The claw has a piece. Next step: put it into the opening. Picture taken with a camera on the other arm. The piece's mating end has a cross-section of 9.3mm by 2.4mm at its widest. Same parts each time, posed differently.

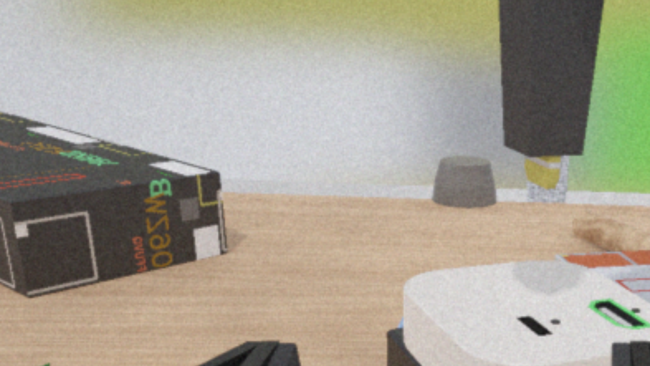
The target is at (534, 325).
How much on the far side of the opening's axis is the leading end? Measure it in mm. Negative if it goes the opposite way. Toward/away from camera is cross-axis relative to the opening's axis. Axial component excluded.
0
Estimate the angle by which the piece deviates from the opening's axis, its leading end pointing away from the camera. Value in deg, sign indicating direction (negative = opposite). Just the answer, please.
0.0
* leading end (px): (541, 184)
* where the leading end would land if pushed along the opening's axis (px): (534, 325)

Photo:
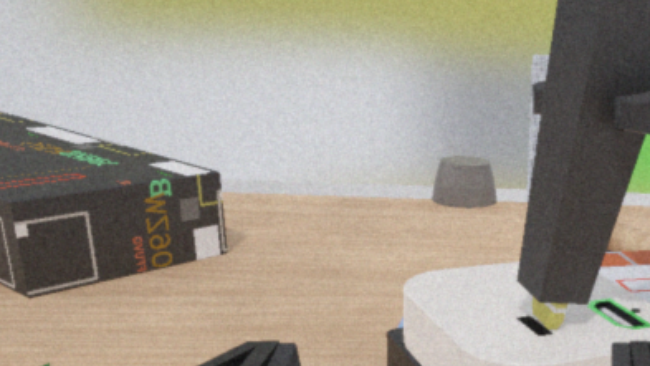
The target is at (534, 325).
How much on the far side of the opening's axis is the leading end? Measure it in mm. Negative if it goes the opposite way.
1
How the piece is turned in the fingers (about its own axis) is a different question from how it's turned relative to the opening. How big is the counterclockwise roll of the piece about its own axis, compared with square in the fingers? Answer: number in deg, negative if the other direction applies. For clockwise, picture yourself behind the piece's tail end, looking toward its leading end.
-7.2
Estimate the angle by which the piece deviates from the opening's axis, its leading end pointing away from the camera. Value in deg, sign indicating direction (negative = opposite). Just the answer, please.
-0.4
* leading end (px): (544, 321)
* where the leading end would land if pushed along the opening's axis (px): (544, 324)

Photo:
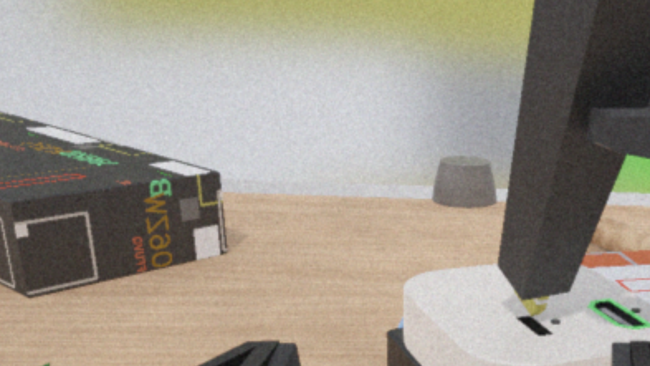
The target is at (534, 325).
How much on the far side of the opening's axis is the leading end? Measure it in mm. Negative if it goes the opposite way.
4
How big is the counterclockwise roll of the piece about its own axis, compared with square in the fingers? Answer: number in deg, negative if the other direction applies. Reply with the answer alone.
7.0
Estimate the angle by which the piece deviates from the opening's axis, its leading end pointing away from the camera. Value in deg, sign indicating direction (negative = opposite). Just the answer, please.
19.2
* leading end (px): (526, 303)
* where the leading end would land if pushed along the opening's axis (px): (526, 317)

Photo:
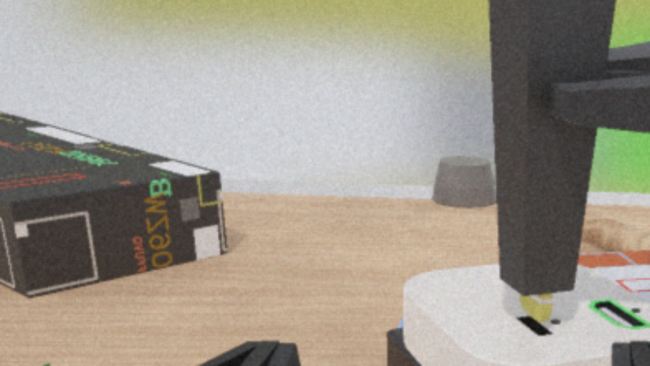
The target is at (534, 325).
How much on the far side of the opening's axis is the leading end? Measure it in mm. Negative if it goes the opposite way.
0
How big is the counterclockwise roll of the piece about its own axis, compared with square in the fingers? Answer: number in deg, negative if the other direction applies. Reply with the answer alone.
2.0
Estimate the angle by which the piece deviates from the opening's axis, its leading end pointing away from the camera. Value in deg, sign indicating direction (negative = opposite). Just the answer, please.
-0.1
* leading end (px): (534, 314)
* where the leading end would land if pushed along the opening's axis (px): (534, 326)

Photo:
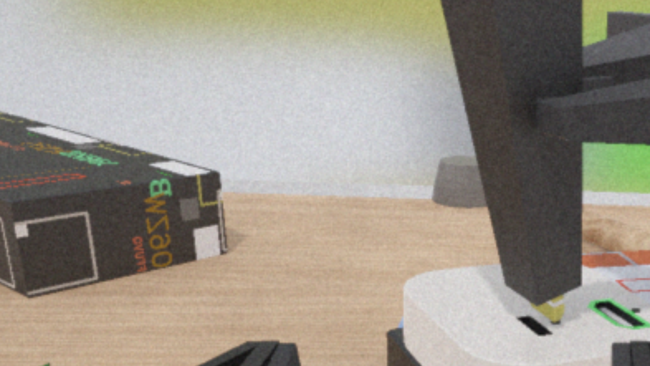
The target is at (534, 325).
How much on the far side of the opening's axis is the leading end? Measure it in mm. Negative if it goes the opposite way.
1
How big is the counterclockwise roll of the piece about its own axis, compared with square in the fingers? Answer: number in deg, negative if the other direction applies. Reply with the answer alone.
-0.5
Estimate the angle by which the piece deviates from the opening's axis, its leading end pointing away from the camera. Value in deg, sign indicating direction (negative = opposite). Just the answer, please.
12.0
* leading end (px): (546, 312)
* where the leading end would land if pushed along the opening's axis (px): (545, 324)

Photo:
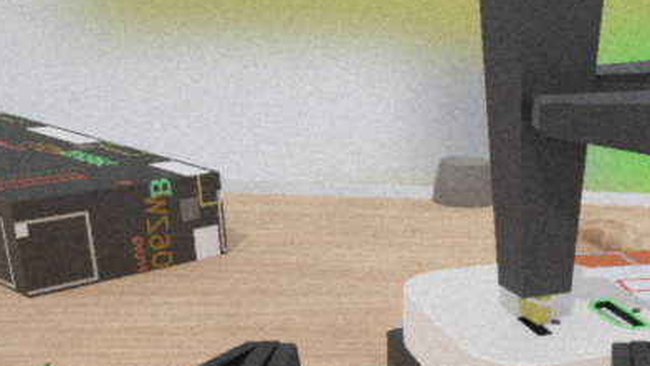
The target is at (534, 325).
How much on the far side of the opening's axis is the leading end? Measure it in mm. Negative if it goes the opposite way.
3
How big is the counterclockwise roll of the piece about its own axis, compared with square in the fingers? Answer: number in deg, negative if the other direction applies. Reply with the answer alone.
17.0
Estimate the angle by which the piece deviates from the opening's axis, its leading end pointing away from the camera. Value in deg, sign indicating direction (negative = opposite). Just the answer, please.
-3.1
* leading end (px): (533, 318)
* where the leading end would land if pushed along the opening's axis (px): (533, 320)

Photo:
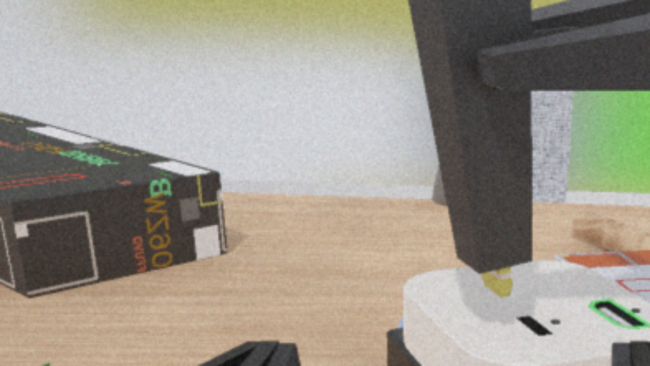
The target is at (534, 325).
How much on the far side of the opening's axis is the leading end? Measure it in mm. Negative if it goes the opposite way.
-3
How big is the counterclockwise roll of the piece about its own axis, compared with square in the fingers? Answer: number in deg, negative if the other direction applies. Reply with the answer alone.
0.0
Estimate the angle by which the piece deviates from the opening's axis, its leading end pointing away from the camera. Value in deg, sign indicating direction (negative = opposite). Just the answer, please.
2.3
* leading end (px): (497, 290)
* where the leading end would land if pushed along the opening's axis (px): (496, 329)

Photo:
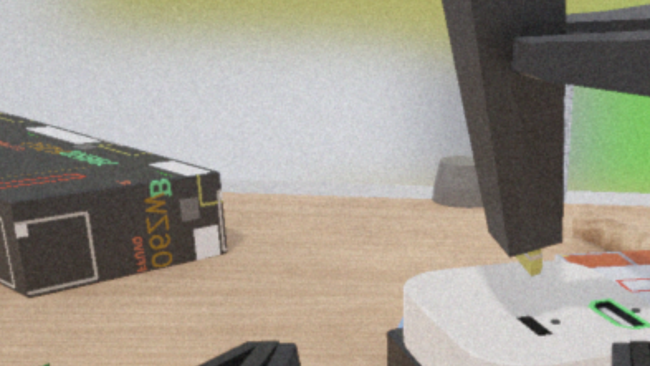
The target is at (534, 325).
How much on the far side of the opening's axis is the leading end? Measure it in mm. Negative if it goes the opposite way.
0
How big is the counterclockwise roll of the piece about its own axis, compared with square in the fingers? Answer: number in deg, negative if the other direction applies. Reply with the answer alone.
-4.1
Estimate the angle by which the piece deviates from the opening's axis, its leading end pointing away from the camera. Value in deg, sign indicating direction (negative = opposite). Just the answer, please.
14.0
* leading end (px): (528, 265)
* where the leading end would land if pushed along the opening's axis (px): (525, 325)
